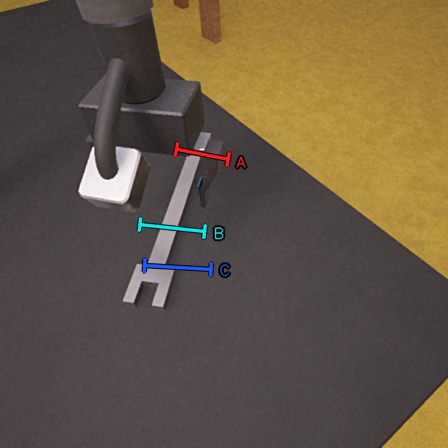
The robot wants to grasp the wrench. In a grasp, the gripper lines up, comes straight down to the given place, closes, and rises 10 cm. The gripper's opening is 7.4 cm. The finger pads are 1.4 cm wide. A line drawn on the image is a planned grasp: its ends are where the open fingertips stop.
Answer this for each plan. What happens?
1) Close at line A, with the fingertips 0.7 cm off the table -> The fingers miss it, and close on air.
